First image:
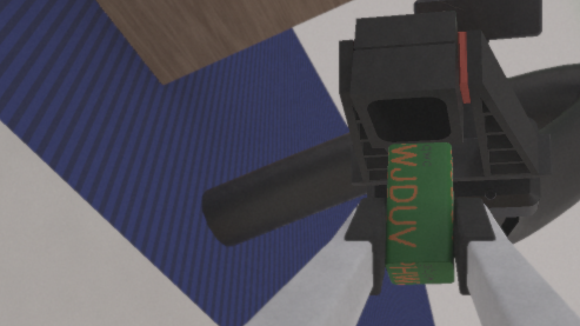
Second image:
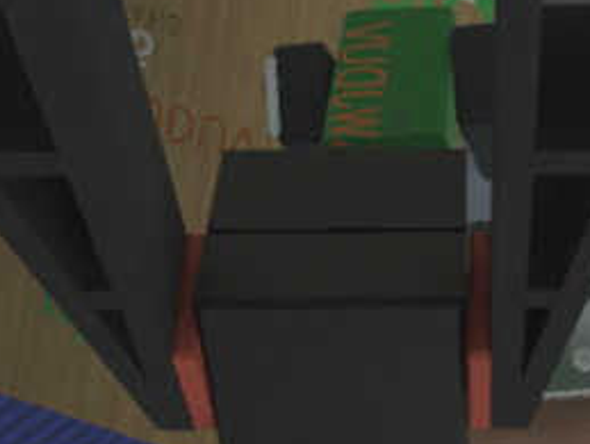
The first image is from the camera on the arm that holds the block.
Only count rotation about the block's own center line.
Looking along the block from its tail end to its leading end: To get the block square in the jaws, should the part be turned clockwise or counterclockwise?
Clockwise
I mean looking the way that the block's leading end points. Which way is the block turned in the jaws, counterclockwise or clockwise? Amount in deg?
4° counterclockwise
